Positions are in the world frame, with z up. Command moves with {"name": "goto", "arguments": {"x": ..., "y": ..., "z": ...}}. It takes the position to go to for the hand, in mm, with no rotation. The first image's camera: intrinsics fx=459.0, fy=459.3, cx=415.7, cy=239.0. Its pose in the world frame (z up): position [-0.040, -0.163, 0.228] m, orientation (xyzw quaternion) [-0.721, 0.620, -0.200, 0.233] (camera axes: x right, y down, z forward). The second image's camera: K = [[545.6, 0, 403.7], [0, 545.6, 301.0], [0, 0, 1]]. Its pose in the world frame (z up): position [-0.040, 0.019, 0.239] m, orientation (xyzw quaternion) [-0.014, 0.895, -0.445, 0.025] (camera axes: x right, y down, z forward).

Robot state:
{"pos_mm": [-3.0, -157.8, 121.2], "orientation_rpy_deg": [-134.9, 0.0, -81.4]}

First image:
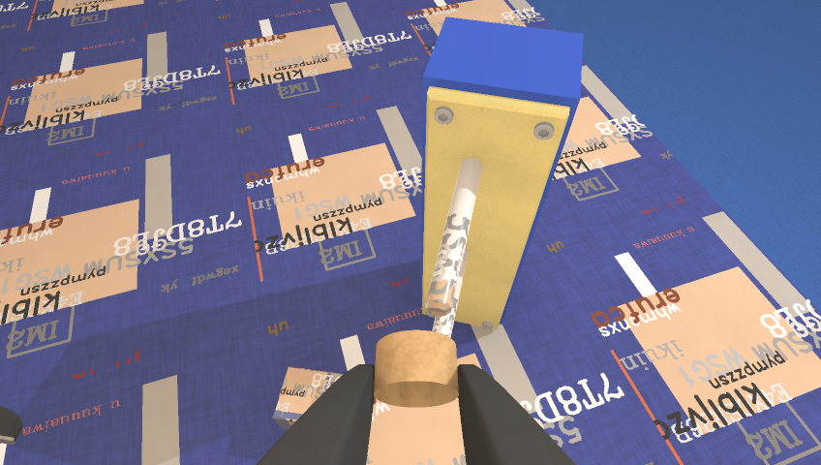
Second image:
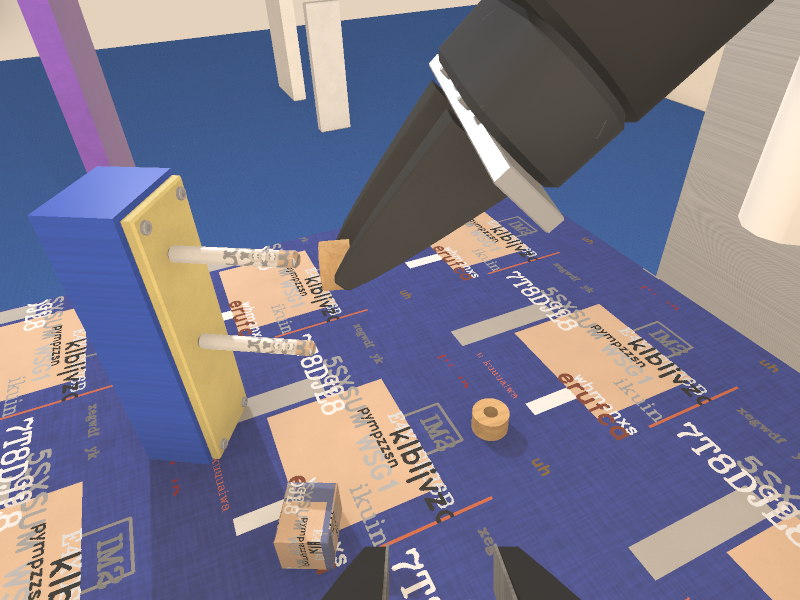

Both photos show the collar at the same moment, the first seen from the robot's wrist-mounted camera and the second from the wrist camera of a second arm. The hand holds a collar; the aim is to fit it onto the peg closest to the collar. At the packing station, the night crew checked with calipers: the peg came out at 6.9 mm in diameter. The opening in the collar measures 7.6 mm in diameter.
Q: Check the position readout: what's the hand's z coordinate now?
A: 121.2

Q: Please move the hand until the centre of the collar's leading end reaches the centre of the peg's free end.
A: {"name": "goto", "arguments": {"x": 6.6, "y": -161.7, "z": 121.8}}
